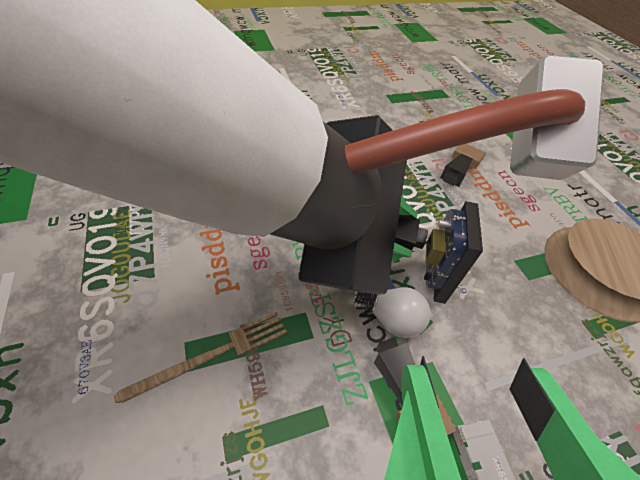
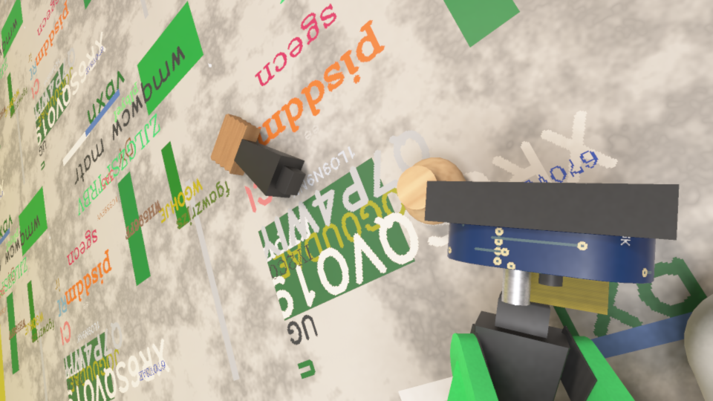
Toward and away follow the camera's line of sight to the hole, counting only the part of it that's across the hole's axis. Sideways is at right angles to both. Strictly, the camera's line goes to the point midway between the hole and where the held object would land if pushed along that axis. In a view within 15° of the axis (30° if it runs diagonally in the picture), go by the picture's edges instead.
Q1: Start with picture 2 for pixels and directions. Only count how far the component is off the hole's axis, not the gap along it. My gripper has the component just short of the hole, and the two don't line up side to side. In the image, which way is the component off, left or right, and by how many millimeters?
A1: Left, 9 mm
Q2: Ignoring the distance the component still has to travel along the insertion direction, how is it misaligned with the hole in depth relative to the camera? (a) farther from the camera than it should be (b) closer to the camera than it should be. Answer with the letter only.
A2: a
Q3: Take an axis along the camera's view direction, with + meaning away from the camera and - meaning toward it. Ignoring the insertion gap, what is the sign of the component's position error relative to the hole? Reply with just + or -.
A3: +
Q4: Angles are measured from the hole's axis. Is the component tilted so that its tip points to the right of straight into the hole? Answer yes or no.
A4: yes
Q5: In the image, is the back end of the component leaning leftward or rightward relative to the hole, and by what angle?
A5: Leftward, 4°
